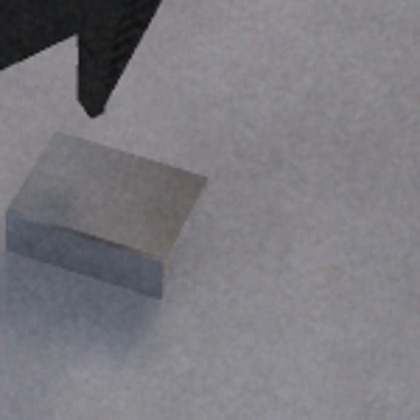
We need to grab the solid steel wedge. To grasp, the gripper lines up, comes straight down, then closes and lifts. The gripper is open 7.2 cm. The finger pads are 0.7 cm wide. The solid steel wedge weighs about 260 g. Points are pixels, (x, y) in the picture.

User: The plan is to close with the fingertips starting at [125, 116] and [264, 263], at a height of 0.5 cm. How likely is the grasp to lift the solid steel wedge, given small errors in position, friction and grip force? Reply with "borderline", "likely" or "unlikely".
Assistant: unlikely
